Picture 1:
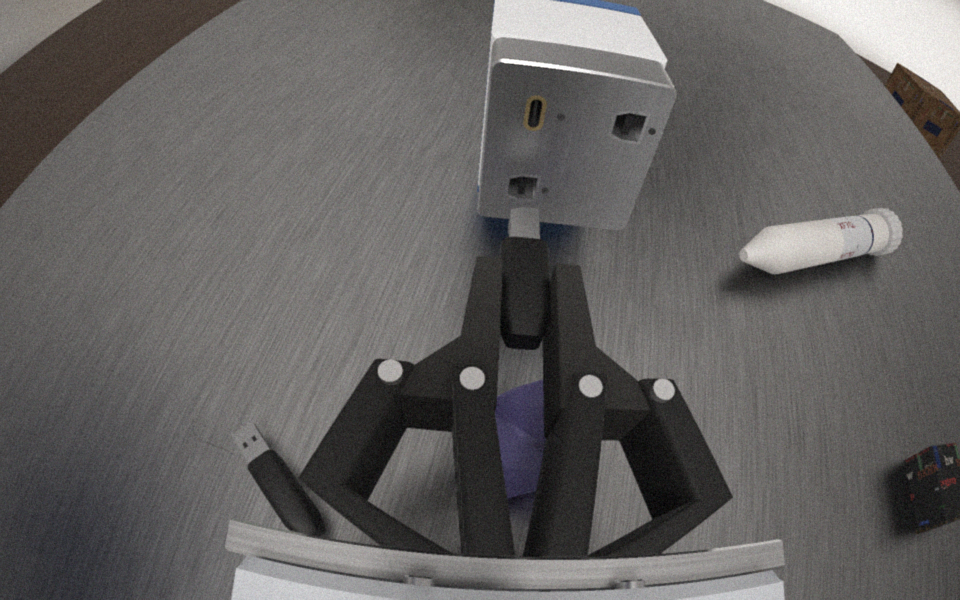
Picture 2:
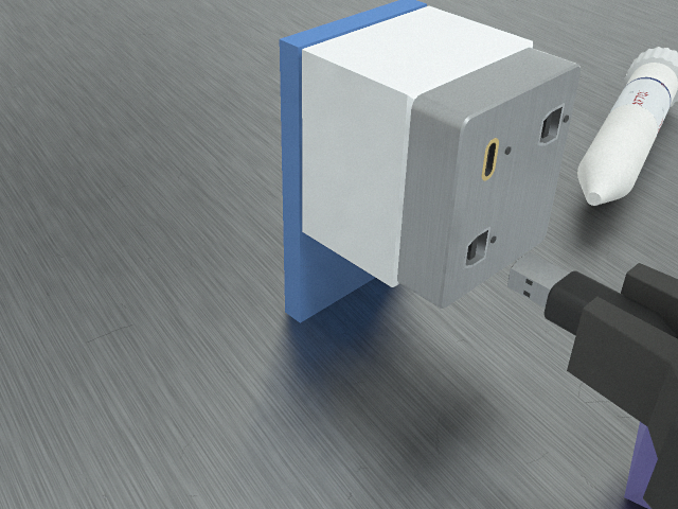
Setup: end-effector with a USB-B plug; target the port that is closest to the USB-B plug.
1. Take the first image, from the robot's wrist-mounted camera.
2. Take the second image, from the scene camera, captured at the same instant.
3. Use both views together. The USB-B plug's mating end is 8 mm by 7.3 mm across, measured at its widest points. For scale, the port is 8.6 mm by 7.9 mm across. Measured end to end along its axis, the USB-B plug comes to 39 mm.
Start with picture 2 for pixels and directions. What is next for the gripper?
It's lined up and straight, so slide it straight in.
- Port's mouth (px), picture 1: (522, 187)
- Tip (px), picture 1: (523, 217)
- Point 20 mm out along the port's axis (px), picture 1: (522, 237)
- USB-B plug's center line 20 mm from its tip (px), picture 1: (523, 274)
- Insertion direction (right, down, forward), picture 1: [0.05, -0.81, 0.58]
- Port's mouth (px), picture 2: (476, 249)
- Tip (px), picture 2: (517, 271)
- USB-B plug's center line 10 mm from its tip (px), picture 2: (552, 289)
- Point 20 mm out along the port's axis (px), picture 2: (543, 286)
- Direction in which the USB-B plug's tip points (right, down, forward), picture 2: [-0.70, -0.43, 0.57]
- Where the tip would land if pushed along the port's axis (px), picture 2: (477, 249)
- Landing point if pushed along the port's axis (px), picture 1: (522, 187)
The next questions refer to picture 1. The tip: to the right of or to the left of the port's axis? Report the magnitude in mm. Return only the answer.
0.3 mm right
